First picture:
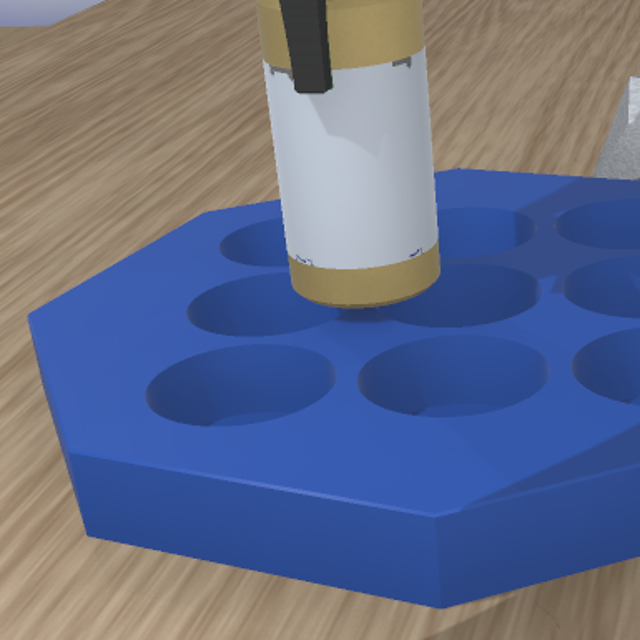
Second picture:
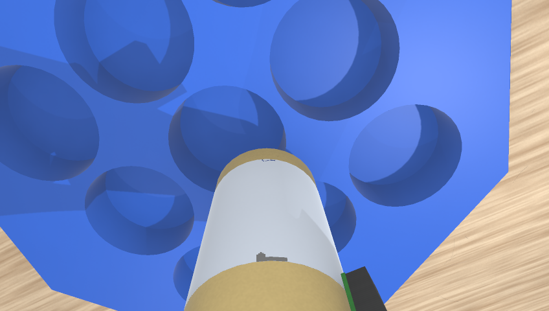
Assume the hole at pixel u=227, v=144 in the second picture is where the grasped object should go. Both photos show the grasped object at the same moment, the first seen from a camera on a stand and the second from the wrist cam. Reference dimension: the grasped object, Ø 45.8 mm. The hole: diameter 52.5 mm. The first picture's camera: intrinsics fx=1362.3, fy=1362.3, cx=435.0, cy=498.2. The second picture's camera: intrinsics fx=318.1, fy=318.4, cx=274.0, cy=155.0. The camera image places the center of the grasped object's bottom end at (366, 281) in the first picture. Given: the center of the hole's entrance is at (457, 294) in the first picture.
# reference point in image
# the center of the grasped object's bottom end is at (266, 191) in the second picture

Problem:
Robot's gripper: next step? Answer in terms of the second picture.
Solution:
Shift the grasped object 19.7 mm to the left and 19.6 mm toward the viewer. Then slide it straight in.
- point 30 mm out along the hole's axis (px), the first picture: (452, 199)
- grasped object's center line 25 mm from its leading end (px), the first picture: (358, 202)
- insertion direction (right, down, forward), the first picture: [0.06, 0.86, 0.50]
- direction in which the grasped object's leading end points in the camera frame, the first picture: [0.07, 0.86, 0.51]
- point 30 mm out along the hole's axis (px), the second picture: (219, 176)
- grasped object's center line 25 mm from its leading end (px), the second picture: (267, 225)
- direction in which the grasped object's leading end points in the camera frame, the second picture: [-0.04, -0.41, 0.91]
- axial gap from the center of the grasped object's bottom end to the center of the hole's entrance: 5.2 mm
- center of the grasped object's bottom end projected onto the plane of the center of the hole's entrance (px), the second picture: (266, 186)
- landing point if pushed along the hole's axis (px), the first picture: (368, 297)
